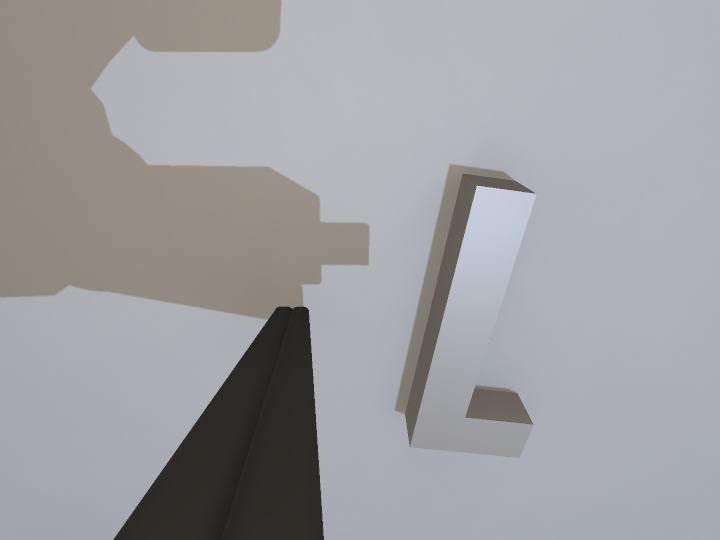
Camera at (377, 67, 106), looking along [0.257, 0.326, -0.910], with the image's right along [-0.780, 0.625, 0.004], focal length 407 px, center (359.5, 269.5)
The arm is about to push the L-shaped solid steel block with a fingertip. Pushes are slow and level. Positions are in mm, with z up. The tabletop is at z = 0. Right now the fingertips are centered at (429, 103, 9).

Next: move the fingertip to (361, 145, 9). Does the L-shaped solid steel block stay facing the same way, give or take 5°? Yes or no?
No

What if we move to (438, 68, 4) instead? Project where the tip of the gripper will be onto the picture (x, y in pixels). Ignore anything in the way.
(184, 246)
